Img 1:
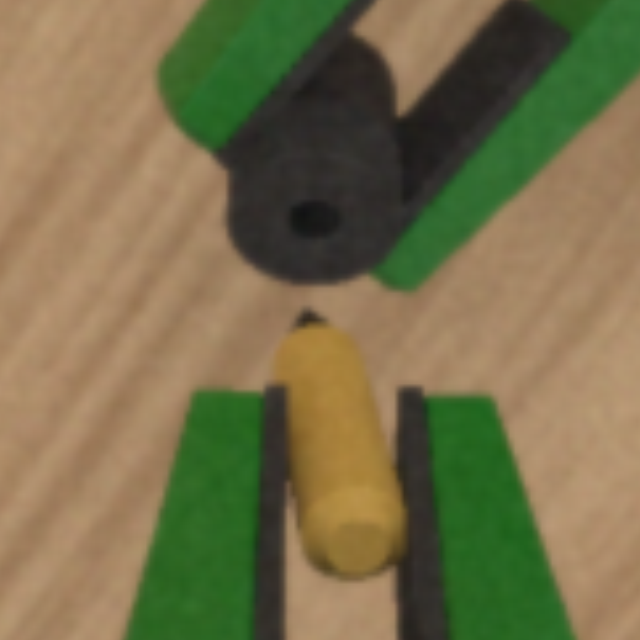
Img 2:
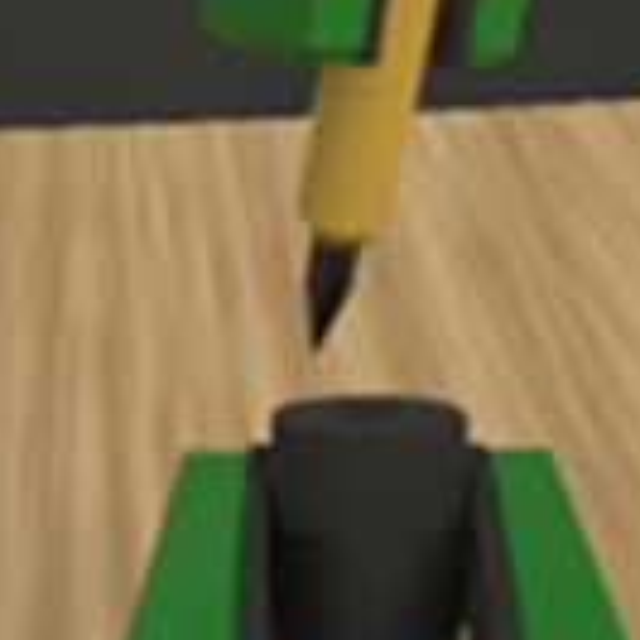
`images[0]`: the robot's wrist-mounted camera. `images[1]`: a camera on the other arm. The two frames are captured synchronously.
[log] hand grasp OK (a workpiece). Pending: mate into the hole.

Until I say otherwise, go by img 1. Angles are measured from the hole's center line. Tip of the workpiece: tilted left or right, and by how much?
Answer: Left by 5.1°
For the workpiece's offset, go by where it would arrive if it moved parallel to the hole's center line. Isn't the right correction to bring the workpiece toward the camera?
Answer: Yes
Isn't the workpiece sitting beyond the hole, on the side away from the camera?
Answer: Yes
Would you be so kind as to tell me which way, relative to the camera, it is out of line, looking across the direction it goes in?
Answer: Away from the camera
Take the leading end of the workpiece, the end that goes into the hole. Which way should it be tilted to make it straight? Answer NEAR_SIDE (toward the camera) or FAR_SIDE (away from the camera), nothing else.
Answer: NEAR_SIDE
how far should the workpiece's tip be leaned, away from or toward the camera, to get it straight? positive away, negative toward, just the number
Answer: -20.3°
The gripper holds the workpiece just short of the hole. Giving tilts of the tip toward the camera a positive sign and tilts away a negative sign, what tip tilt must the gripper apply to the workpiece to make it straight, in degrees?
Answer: +20.3°
